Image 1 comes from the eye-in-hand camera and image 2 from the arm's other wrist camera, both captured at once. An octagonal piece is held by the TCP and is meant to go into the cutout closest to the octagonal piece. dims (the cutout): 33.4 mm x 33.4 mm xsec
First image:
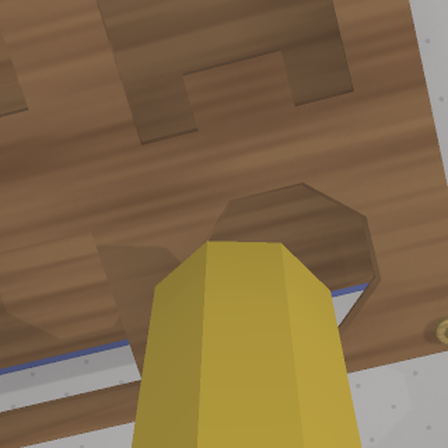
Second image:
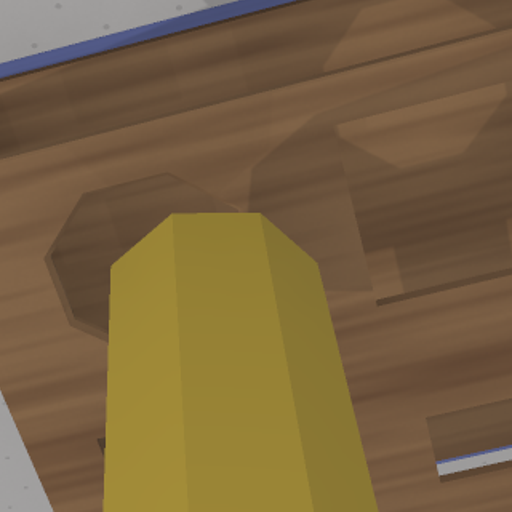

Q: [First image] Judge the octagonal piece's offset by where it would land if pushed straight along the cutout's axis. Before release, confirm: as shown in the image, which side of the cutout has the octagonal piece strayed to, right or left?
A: Left
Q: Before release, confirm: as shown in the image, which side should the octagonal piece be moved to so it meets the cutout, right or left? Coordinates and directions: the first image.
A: Right
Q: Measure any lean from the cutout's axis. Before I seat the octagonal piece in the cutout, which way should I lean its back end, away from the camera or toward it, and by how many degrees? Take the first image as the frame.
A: Away from the camera, by 2 degrees.
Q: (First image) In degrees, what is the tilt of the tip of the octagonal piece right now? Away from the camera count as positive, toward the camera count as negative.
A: +2°
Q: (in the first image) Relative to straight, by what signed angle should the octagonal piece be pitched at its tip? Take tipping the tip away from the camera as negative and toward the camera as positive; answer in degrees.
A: +2°
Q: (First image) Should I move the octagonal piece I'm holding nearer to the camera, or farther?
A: I should move it nearer.
